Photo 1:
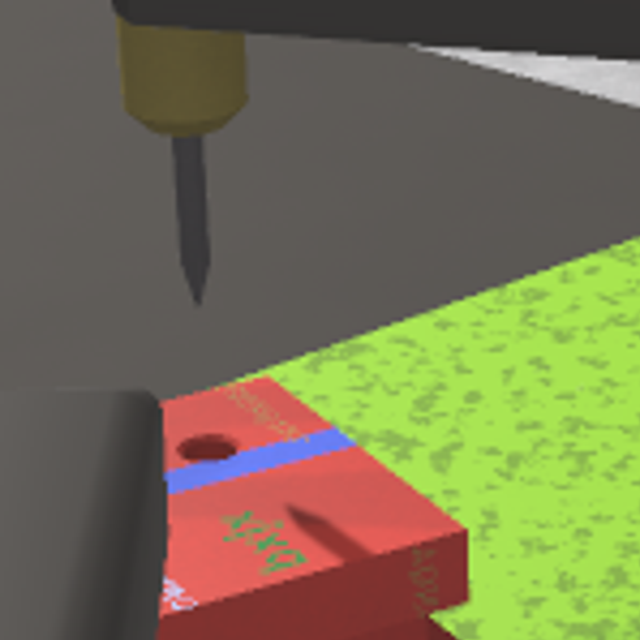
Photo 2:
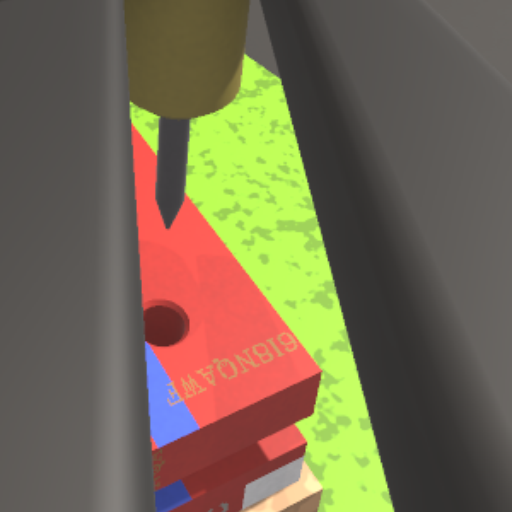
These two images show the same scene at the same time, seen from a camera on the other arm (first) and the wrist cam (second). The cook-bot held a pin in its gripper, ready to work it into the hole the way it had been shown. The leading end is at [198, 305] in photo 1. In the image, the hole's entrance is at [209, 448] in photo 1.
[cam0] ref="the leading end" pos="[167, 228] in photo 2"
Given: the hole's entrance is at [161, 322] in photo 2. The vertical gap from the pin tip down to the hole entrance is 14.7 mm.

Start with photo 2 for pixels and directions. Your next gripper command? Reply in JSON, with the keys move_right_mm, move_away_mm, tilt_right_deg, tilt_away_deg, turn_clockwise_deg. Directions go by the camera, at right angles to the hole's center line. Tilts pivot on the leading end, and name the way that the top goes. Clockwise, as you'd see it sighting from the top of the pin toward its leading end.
{"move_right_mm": 0.0, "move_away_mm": 0.0, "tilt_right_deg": 0, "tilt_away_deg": 1, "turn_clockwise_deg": 0}

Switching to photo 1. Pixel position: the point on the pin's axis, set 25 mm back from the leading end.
[181, 46]

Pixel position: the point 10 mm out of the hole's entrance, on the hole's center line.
[201, 351]

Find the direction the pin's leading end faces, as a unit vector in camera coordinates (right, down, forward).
[0.03, 0.88, 0.47]

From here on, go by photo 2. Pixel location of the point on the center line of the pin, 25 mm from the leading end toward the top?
[180, 29]

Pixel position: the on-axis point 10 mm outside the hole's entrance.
[165, 259]

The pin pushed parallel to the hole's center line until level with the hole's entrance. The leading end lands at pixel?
[161, 323]

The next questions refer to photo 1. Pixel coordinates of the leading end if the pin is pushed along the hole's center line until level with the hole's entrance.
[209, 448]
